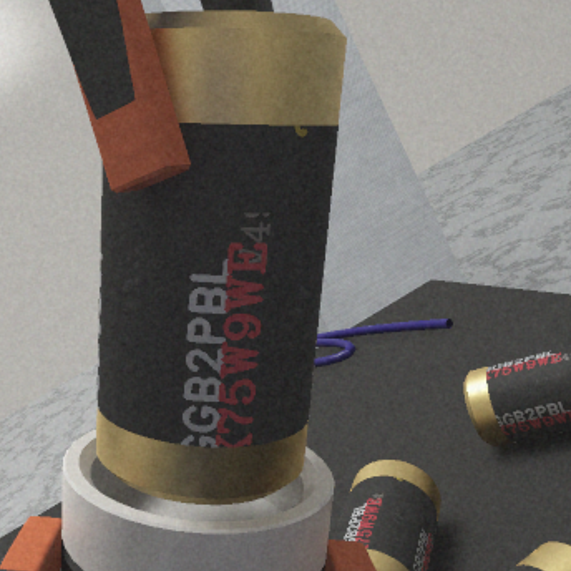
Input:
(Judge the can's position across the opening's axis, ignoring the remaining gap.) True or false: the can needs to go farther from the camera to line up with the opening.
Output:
True
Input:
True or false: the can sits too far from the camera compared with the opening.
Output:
False
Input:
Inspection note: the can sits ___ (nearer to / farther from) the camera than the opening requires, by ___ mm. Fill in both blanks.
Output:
Nearer to, 3.0 mm
